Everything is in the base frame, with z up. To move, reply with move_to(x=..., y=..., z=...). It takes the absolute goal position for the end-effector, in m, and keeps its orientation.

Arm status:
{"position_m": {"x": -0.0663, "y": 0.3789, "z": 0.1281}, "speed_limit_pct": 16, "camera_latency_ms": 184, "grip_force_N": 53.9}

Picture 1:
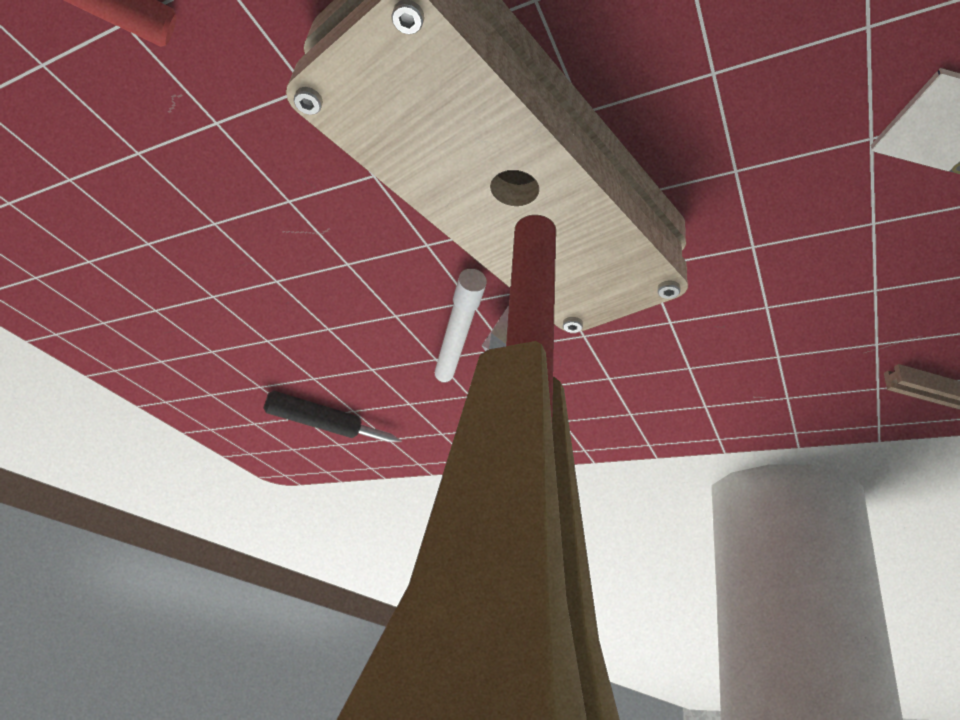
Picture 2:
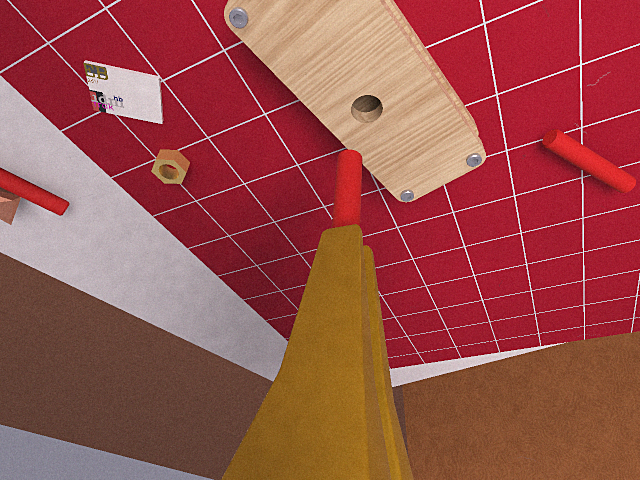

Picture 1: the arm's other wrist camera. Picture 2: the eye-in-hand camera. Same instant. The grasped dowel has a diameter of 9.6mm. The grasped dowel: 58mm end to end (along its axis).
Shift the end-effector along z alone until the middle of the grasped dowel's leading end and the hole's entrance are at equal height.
move_to(x=-0.0663, y=0.3789, z=0.1079)

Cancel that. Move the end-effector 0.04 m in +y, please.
move_to(x=-0.0663, y=0.4189, z=0.1281)
